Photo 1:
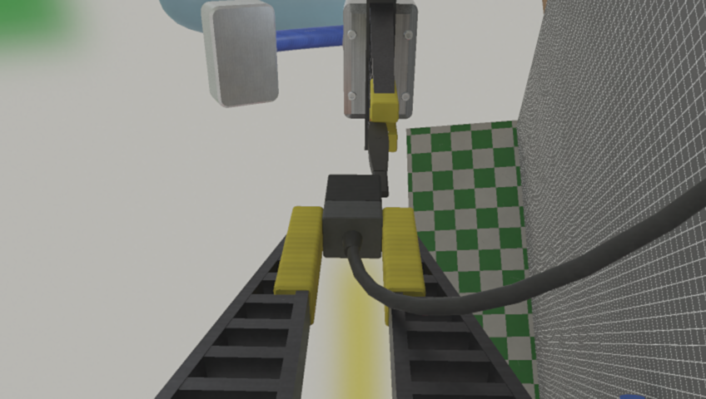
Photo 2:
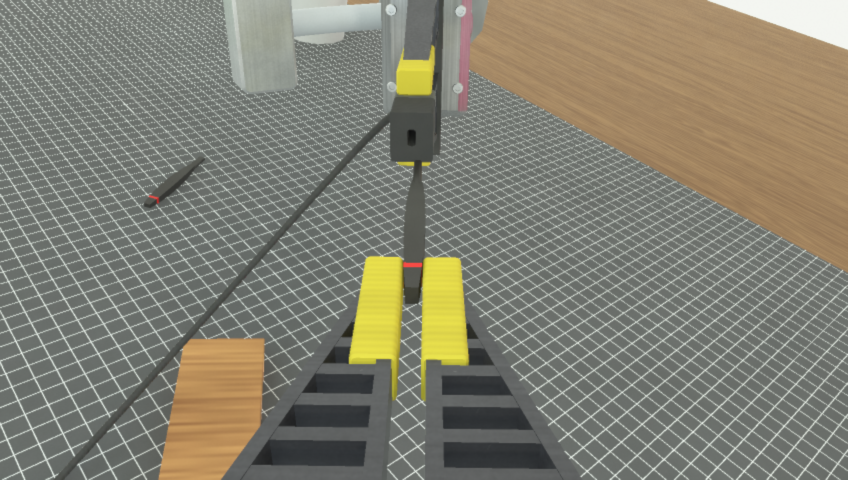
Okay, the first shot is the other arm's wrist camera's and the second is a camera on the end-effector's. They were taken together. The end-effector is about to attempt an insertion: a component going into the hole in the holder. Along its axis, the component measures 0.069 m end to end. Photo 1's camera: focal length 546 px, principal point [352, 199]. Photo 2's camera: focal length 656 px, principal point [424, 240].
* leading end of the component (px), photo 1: [380, 194]
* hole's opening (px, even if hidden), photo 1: [354, 193]
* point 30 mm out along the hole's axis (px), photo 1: [356, 151]
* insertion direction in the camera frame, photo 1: [-0.02, 0.49, -0.87]
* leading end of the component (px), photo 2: [418, 167]
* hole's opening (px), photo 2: [411, 137]
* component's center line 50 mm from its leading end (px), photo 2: [413, 251]
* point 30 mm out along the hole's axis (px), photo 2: [404, 178]
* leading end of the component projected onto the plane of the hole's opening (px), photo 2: [418, 163]
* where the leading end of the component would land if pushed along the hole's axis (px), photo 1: [381, 200]

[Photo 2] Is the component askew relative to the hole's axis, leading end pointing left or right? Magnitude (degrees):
left, 2°

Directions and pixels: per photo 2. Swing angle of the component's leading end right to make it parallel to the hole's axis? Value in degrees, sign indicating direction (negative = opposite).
2

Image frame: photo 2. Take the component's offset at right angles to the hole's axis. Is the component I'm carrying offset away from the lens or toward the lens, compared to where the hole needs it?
It's offset away from the lens.

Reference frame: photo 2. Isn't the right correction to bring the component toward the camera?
Yes
